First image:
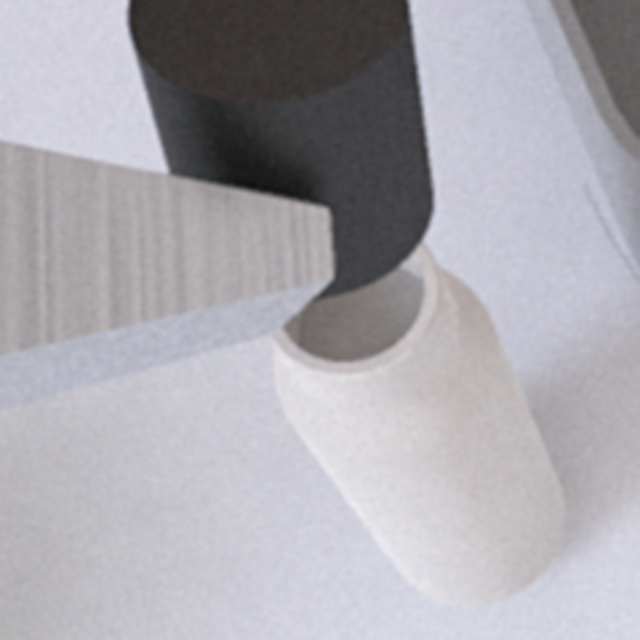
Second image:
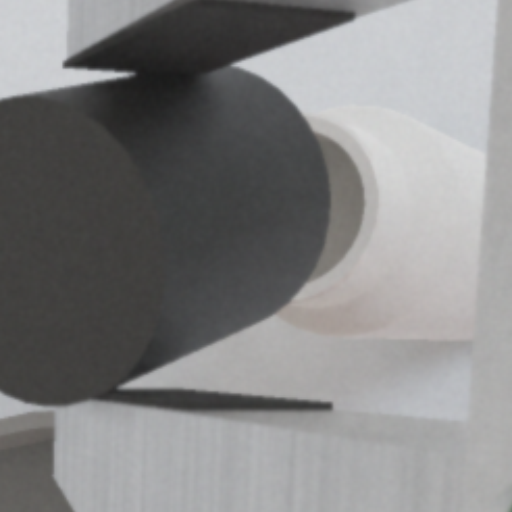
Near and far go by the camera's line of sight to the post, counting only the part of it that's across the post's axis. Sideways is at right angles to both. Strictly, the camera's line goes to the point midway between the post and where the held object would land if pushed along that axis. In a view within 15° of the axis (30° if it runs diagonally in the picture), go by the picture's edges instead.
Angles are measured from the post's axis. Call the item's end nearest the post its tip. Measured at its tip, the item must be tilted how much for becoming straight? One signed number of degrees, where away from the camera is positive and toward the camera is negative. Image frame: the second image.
+3°

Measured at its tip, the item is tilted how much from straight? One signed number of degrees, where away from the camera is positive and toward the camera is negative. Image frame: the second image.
-3°

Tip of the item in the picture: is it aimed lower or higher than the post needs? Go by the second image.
higher

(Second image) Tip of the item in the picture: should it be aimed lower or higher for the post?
lower

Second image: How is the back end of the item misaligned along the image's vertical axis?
Tilted down

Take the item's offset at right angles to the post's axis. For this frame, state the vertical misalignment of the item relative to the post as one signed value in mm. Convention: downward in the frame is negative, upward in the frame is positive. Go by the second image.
-1.0 mm

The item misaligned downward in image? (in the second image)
Yes
